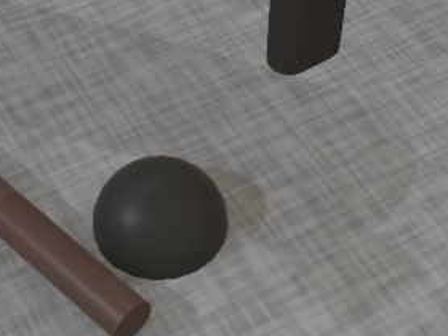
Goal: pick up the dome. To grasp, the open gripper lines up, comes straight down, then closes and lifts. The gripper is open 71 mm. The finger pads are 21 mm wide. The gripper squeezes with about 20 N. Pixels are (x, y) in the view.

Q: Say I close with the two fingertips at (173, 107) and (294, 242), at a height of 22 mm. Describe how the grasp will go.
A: The fingers miss it, and close on air.
